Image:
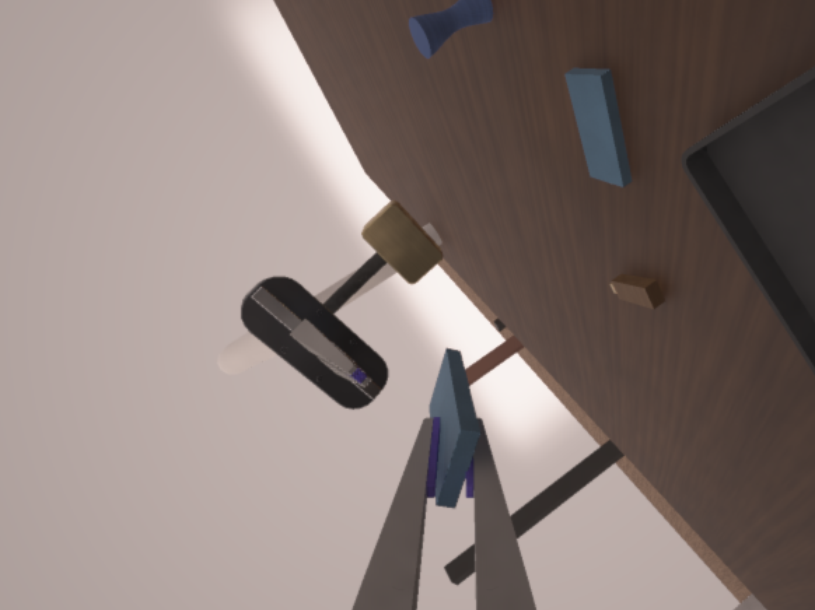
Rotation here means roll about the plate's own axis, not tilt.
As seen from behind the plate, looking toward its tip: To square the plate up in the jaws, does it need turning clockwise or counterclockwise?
Counterclockwise
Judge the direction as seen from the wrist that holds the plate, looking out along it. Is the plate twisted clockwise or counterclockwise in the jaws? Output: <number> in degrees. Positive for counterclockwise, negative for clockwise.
-16
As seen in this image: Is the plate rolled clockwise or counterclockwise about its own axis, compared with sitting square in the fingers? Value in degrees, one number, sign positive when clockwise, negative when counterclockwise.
16
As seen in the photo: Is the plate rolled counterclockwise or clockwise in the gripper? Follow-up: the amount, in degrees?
16° clockwise
